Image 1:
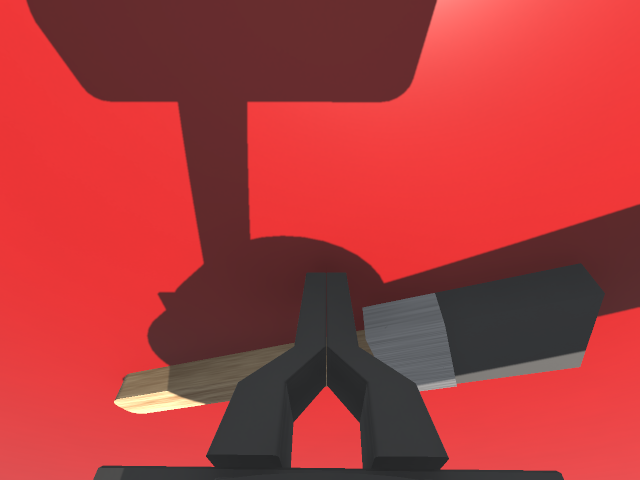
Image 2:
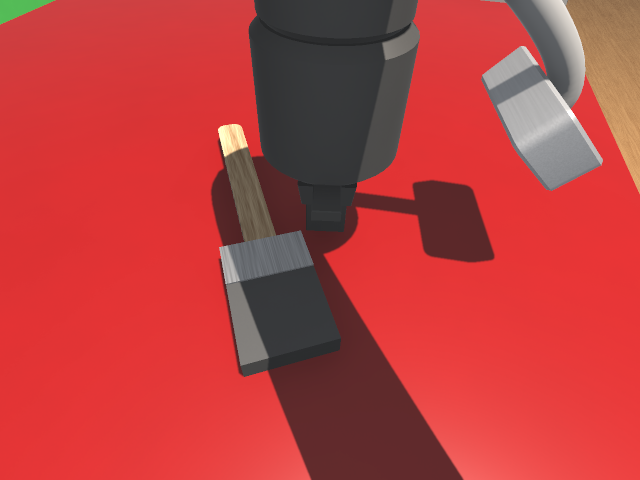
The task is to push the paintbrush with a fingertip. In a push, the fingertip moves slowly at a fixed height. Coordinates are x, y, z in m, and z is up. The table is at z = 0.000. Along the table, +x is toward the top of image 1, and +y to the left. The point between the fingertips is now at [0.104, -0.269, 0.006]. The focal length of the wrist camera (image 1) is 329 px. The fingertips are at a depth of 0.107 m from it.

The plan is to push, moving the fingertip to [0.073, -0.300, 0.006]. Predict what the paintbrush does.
It slides, and turns clockwise by about 10° (seen from above).

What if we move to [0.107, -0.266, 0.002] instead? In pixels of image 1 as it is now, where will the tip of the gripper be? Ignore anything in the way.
[317, 282]
